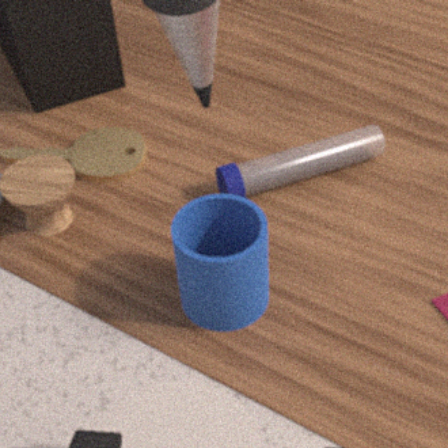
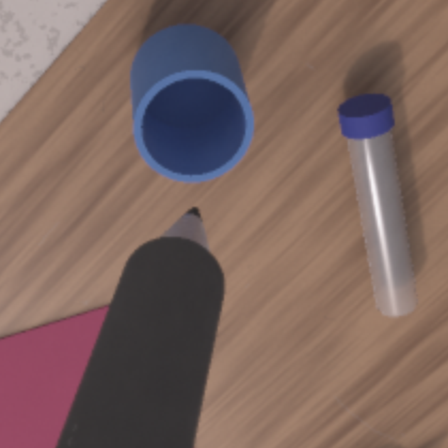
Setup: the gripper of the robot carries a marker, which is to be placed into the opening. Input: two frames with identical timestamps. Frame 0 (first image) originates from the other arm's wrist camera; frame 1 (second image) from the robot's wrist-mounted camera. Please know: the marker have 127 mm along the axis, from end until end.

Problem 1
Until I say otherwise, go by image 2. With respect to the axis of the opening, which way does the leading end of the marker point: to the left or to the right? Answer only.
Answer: right

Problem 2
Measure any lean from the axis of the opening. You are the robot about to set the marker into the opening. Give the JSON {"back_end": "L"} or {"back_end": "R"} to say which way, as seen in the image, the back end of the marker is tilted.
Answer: {"back_end": "L"}

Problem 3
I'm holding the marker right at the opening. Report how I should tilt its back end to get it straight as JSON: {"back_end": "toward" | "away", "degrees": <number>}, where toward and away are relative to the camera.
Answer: {"back_end": "away", "degrees": 7}

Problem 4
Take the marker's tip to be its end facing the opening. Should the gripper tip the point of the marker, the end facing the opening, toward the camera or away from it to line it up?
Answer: Toward the camera

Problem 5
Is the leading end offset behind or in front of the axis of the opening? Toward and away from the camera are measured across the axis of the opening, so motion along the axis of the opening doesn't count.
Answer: in front

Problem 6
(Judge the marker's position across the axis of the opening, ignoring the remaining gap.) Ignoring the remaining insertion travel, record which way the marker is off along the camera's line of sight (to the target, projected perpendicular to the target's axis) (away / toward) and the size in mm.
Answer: Toward, 1.3 mm
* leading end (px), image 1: [206, 105]
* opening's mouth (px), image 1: [219, 226]
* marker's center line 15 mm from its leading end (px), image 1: [196, 53]
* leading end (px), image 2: [194, 210]
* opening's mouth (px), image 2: [193, 127]
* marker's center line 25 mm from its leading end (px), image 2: [178, 266]
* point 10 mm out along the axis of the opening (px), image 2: [197, 147]
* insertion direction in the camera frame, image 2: [-0.03, -0.53, 0.85]
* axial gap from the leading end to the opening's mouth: 39.6 mm
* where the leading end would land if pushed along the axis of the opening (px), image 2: [181, 124]
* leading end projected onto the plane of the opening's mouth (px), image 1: [217, 234]
